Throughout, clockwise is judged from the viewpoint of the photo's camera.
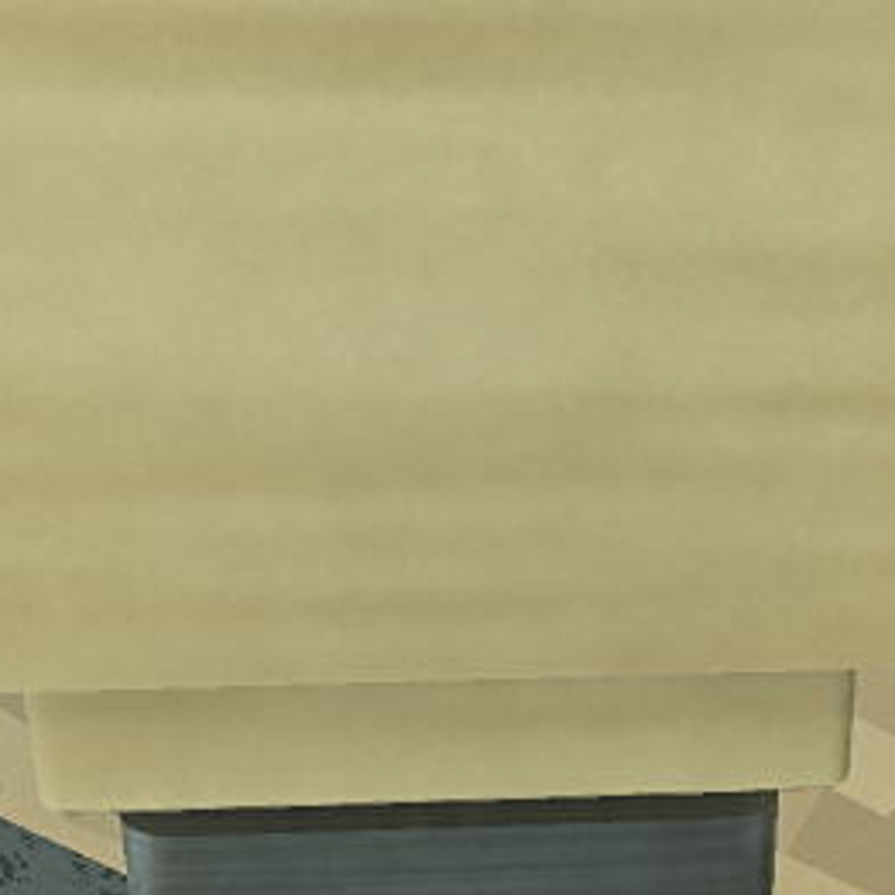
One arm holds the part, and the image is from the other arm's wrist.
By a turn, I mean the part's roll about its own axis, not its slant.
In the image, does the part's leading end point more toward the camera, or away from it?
away
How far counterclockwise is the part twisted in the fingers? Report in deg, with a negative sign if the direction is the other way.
-6
